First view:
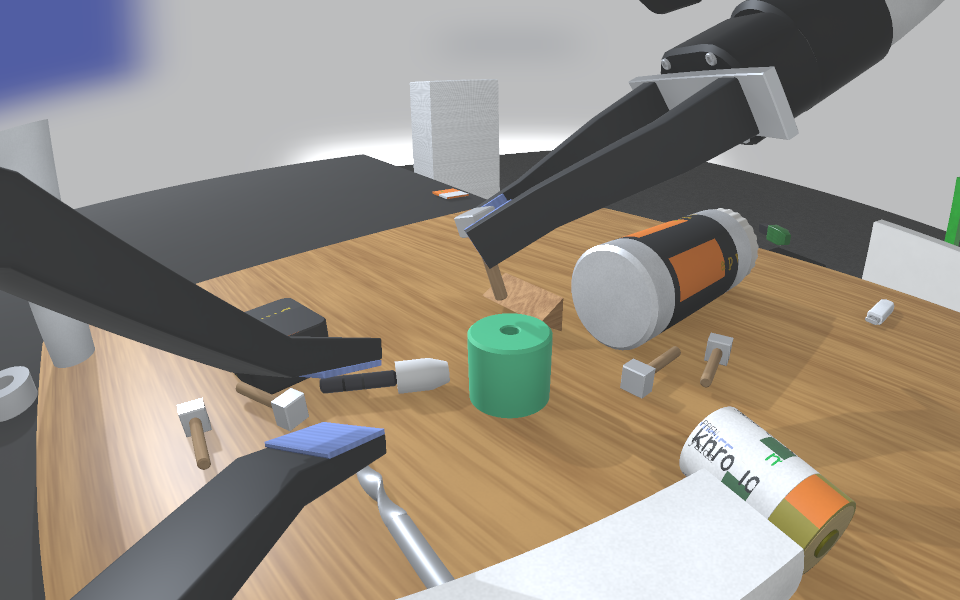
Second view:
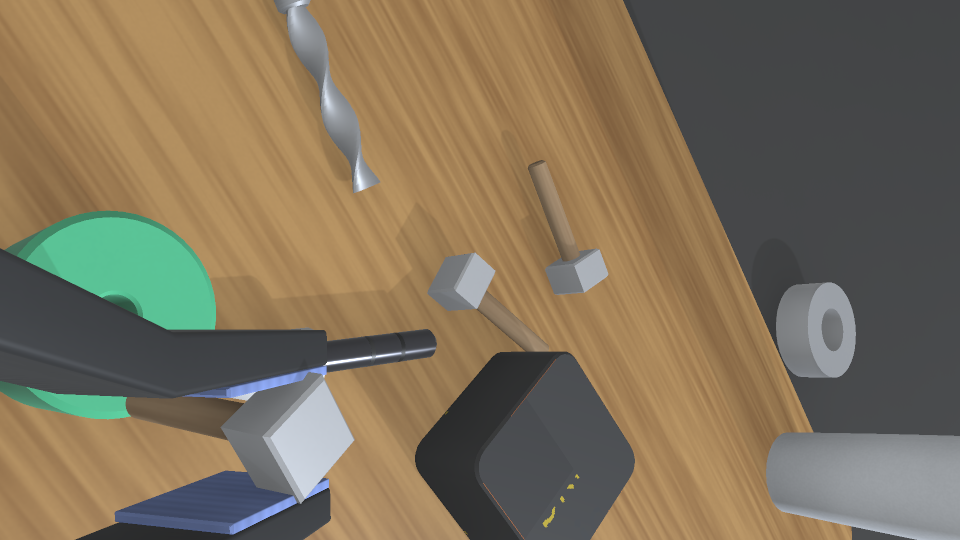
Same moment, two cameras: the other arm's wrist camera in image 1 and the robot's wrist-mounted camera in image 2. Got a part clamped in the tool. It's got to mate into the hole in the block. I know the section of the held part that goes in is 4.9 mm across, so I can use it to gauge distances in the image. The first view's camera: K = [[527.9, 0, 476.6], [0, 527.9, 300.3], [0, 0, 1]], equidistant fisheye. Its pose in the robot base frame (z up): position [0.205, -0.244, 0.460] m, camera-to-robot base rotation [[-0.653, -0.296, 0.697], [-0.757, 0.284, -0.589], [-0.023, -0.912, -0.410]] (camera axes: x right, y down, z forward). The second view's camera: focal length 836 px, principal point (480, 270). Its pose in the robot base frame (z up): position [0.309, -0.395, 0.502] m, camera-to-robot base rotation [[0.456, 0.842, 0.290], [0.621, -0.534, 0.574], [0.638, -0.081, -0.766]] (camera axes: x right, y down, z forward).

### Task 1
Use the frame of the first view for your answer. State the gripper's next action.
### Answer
Swing the part's back end 17° right and 4° toward the camera, pivoting on its tip. Move the part 3 mm right and 12 mm toward the camera. Then slide it straight in.

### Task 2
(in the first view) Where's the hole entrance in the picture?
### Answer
(510, 329)

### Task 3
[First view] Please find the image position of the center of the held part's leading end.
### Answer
(501, 298)

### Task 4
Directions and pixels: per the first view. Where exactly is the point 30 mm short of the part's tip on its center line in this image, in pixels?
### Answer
(477, 223)

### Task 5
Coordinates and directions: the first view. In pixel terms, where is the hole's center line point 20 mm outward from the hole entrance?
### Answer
(510, 278)

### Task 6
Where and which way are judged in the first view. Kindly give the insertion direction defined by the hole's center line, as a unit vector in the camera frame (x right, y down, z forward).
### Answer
[0.02, 0.91, 0.41]

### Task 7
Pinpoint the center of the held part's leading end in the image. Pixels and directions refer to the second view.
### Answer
(139, 400)

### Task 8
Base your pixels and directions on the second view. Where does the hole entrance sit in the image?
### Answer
(115, 316)

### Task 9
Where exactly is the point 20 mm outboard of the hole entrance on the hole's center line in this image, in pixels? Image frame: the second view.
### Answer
(162, 310)

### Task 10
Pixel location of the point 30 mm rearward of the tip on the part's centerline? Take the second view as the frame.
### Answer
(287, 432)

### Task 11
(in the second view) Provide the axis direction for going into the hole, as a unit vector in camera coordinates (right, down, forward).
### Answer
[-0.64, 0.08, 0.77]

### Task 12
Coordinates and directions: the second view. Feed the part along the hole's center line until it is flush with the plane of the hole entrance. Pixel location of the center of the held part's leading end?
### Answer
(123, 399)

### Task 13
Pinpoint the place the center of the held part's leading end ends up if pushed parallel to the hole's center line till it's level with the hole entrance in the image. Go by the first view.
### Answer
(502, 315)
